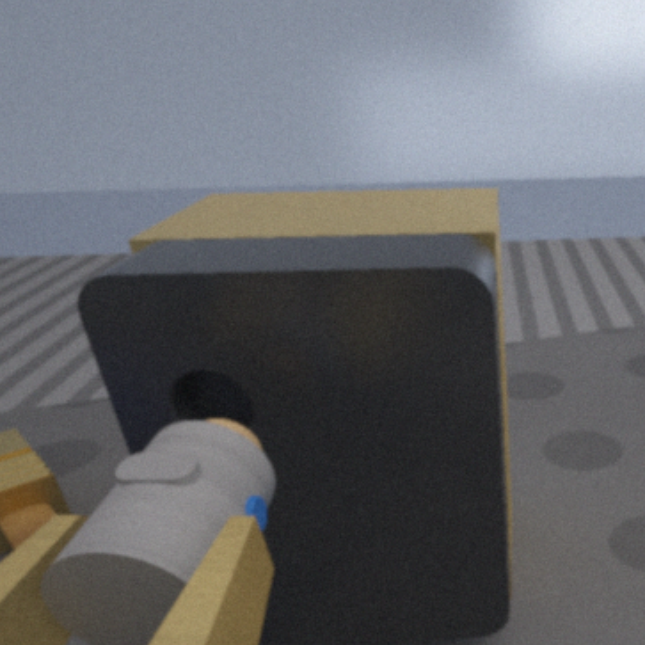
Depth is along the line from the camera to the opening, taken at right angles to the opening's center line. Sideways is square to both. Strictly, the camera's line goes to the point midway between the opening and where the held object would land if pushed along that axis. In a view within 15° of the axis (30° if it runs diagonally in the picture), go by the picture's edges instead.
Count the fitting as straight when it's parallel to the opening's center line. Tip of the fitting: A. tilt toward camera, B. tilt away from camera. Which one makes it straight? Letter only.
B
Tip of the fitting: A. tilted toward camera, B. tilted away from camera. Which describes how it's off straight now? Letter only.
A
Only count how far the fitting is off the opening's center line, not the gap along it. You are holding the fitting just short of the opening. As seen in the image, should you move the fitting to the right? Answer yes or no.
No
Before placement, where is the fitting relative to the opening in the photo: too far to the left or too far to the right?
It's too far to the right.
